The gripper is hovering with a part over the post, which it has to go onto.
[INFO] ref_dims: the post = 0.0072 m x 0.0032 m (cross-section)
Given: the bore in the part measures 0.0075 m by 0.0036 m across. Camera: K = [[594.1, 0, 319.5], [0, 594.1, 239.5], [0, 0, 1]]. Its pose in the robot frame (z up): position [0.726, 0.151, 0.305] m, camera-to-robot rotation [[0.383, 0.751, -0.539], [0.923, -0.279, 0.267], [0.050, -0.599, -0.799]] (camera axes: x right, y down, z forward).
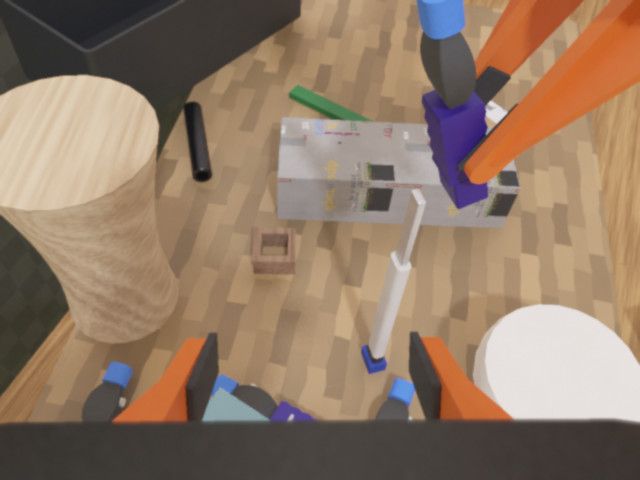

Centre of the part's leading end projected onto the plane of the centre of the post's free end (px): (455, 211)
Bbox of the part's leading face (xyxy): [439, 168, 489, 210]
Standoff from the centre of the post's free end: 12 mm
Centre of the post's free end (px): (419, 194)
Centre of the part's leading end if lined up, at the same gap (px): (425, 171)

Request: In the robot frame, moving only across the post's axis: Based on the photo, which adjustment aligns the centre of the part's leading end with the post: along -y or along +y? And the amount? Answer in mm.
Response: 9 mm -y

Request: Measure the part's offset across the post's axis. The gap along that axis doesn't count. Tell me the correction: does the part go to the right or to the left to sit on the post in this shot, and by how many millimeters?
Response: To the left, 14 millimeters

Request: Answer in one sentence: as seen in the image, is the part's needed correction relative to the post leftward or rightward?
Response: Its needed correction is leftward.

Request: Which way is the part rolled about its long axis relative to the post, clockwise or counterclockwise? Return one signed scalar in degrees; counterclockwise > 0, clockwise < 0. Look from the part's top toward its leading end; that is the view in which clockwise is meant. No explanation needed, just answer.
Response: 0

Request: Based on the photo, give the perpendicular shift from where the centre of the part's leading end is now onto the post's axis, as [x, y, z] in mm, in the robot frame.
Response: [-11.8, -8.6, 0.0]

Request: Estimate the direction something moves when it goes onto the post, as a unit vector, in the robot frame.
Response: [0.00, 0.00, -1.00]
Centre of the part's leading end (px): (463, 189)

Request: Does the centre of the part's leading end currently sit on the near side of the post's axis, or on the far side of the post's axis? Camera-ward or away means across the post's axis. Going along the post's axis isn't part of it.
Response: Near side
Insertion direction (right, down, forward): [-0.05, 0.60, 0.80]

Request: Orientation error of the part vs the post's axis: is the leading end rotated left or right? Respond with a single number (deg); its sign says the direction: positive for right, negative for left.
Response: 18

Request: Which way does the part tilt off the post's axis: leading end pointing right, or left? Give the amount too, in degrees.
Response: 18° right
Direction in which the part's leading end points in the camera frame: [0.27, 0.59, 0.76]
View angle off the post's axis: 43°

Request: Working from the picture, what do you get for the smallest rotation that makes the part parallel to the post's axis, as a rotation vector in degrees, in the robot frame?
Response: [-17, 8, 0]
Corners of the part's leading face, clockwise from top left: (439, 181), (469, 168), (489, 197), (457, 210)
